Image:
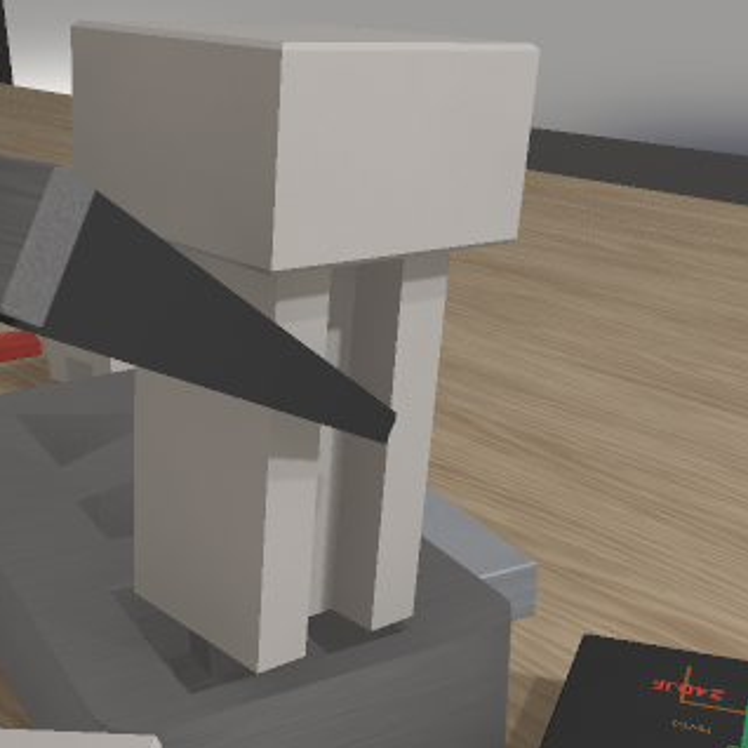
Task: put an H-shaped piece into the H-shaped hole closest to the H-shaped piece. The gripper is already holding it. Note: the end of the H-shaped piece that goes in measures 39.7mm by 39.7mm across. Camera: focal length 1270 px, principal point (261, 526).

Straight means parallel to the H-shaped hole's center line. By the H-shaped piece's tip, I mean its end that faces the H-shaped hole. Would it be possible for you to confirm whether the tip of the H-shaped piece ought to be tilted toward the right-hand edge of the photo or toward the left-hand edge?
It ought to be tilted toward the right-hand edge.
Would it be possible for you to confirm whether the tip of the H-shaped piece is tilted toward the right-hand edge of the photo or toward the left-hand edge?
It is tilted toward the left-hand edge.
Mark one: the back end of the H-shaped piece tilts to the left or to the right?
right
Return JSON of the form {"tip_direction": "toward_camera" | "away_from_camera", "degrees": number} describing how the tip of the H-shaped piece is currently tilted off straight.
{"tip_direction": "toward_camera", "degrees": 2}
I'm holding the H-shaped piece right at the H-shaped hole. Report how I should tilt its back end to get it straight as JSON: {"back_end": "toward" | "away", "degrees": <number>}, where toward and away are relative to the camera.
{"back_end": "toward", "degrees": 2}
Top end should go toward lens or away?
toward
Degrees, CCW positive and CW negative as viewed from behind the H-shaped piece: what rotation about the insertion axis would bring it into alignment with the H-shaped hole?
-14°
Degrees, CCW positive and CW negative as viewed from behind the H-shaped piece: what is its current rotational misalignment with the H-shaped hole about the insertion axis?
14°
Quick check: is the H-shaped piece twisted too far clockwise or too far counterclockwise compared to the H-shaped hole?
counterclockwise
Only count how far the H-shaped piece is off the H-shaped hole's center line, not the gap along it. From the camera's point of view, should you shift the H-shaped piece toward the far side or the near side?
The far side
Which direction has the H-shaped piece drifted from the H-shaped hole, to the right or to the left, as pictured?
It has drifted to the right.
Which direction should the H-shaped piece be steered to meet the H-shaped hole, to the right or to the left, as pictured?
It should be steered to the left.
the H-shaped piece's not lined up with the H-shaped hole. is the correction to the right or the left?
to the left
